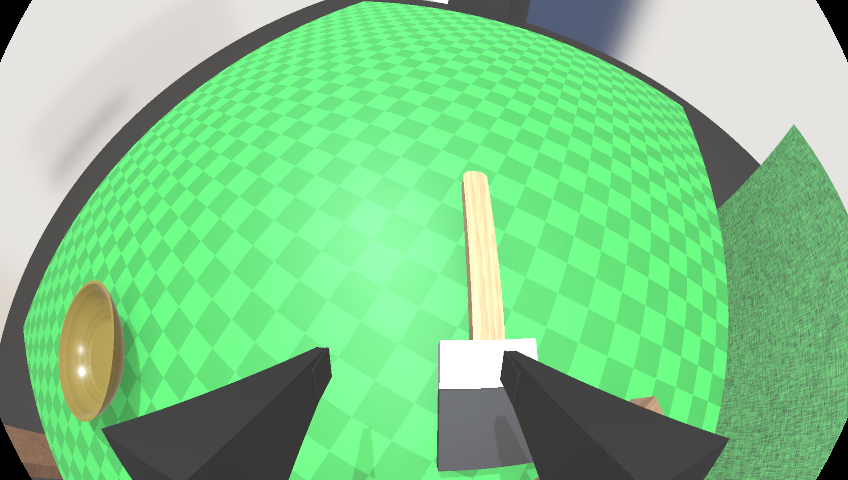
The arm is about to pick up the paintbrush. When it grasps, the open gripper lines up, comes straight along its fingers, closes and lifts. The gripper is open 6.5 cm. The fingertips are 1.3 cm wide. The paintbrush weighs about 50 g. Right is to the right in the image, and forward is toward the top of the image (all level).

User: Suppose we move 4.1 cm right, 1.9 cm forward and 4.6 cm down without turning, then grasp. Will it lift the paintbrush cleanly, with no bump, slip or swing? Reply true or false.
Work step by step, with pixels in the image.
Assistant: Open fingertips: (432, 338) and (544, 334)
Their height above the table: 1.0 cm
Way in: clear.
The fingers overlap it by 0.8 cm from their tips.
Width at the pads: 5.3 cm
Once gripped, the pads press on it head-on.
Weight: about 50 g
Center of mass: (486, 338)
The pads can hold that.
Answer: true
